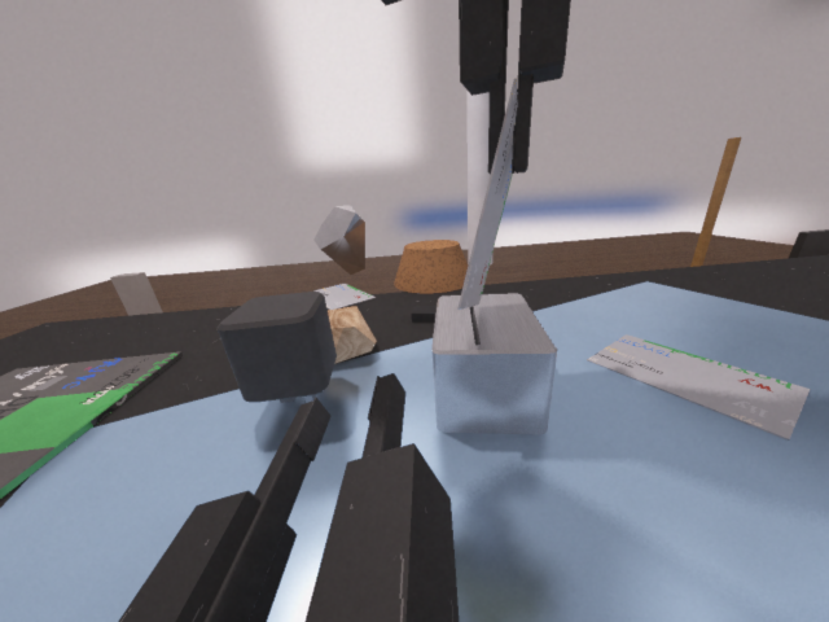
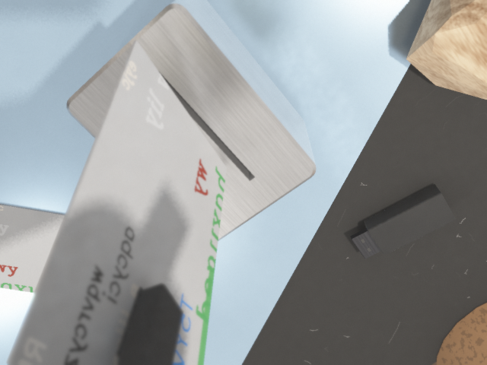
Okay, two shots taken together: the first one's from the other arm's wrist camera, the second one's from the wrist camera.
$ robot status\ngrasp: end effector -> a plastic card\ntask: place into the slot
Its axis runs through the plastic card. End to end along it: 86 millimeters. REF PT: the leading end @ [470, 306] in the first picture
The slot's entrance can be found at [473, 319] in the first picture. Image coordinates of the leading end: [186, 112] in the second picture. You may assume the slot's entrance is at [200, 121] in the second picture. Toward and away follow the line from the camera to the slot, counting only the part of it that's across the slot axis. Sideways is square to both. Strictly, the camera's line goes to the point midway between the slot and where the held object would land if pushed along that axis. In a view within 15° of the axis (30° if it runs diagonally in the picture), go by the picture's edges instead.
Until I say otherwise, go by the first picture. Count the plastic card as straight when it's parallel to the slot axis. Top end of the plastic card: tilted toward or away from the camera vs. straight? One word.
away
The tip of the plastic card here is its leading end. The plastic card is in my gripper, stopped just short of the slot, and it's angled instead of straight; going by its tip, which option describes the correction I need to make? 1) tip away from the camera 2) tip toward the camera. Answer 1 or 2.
1
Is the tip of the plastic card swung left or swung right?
It's swung left.
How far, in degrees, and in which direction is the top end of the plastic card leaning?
14° to the right
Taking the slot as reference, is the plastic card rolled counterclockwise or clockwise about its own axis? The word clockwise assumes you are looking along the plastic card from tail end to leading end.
Clockwise
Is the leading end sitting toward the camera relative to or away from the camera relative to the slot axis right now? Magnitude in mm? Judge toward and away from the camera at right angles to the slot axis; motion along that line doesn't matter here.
7.3 mm toward
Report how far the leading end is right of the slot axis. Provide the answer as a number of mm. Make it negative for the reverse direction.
-1.7
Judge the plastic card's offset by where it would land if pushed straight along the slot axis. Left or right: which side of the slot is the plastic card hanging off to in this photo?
left
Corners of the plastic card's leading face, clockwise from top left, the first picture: [458, 309], [477, 304], [478, 304], [460, 309]
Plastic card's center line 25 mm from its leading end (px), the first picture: [483, 255]
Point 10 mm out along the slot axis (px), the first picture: [473, 301]
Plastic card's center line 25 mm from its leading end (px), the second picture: [173, 171]
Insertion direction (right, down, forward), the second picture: [0.03, -0.47, 0.88]
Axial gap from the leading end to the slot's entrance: 10.2 mm
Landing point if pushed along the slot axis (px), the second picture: [190, 101]
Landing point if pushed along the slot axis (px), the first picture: [470, 325]
